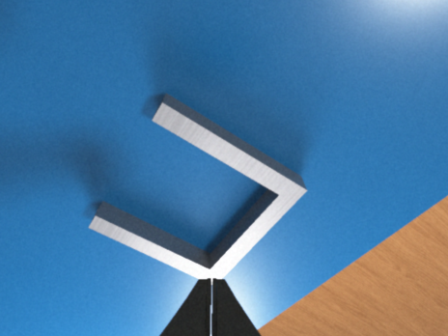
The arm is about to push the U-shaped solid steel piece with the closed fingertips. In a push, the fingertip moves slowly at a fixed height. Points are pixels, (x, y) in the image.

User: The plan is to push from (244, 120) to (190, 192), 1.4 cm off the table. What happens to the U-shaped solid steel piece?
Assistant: It slides, and turns counterclockwise by about 20° (seen from above).
